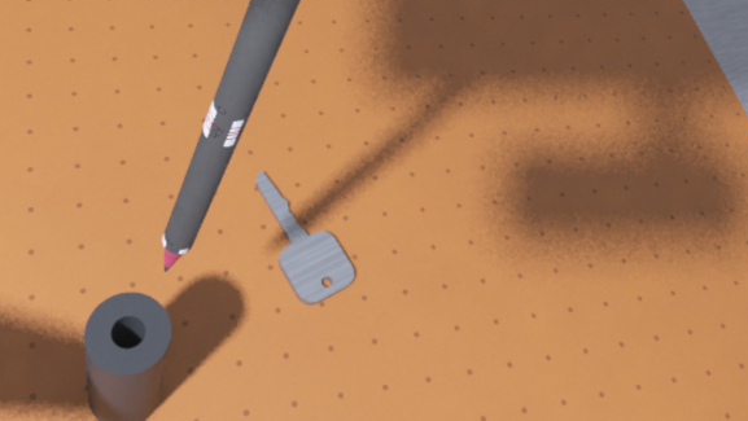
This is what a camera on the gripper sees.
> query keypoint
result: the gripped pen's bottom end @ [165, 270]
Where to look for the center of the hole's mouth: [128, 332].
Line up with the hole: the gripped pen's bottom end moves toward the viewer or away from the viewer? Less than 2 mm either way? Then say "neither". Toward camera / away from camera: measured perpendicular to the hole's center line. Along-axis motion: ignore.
toward
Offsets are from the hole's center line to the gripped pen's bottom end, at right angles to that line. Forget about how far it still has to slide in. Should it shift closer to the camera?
Yes
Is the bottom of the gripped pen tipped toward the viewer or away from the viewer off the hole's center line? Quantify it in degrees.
1° toward
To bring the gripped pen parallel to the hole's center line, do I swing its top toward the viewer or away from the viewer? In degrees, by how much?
1° toward
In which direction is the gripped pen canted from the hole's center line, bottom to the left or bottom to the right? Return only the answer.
left
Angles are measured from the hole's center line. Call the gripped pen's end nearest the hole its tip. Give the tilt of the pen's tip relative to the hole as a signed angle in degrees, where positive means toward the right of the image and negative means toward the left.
-6°
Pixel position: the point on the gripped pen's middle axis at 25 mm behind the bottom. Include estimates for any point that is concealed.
[184, 224]
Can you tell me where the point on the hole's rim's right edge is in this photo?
[145, 332]
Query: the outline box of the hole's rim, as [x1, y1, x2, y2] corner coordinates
[110, 315, 145, 348]
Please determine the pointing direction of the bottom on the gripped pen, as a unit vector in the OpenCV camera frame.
[-0.34, 0.58, 0.74]
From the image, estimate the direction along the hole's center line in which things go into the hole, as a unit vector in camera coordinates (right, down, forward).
[-0.24, 0.58, 0.78]
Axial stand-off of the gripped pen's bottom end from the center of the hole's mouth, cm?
1.86 cm
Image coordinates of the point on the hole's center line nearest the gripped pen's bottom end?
[129, 305]
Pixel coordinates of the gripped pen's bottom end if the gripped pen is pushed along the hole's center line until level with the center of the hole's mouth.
[161, 298]
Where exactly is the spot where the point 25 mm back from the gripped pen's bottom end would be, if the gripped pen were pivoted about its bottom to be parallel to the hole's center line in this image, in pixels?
[171, 225]
